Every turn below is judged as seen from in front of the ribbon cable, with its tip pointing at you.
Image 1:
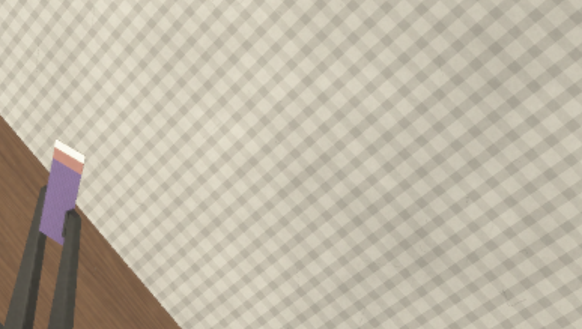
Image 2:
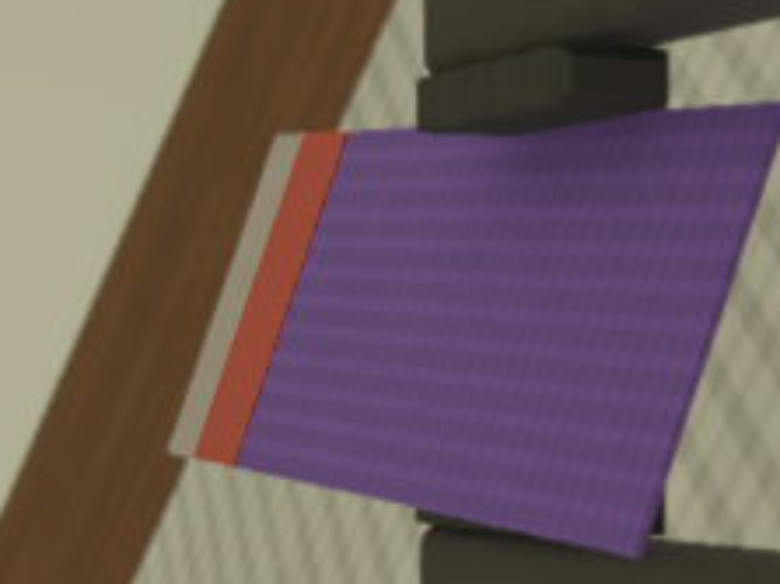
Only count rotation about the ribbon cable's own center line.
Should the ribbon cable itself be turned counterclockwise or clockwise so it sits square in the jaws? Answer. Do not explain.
Clockwise
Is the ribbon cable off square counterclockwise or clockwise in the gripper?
Counterclockwise
